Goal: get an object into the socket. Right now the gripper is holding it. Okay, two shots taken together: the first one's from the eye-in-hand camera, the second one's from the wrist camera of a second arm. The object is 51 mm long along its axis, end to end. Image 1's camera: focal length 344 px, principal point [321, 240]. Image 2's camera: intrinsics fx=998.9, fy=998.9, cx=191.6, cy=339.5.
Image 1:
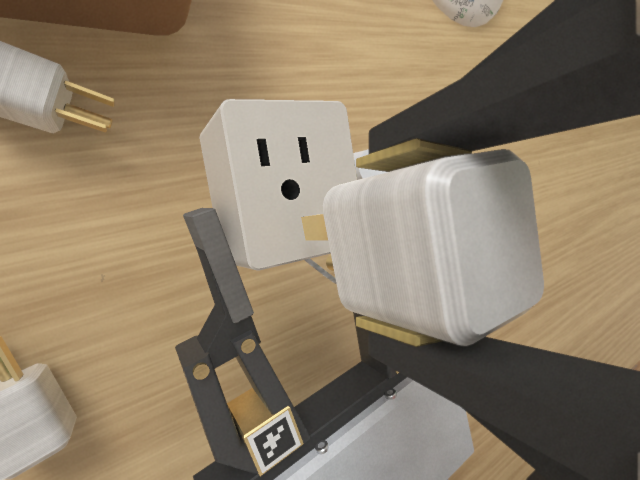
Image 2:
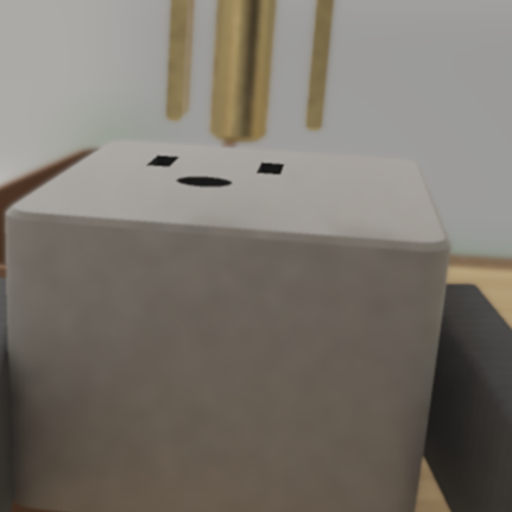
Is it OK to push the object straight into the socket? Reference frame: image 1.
Not yet. Roll the object 2° clockwise, as seen from its rear end. Shift the object 22.2 mm up in the image and 4.4 mm towards the camera. Then guide it straight in.
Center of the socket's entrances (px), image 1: [287, 169]
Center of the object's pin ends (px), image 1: [328, 241]
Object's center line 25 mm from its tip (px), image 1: [388, 242]
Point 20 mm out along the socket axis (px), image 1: [321, 154]
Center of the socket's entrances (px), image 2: [211, 172]
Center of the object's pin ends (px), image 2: [241, 129]
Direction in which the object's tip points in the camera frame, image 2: [-0.05, 0.94, 0.34]
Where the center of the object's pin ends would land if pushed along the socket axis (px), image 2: [236, 217]
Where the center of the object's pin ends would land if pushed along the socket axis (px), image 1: [314, 241]
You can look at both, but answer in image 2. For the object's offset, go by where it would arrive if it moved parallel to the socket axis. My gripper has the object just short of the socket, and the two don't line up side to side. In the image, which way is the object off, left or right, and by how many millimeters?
Right, 2.8 mm
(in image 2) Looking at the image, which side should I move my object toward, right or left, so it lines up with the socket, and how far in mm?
Left, 2.8 mm
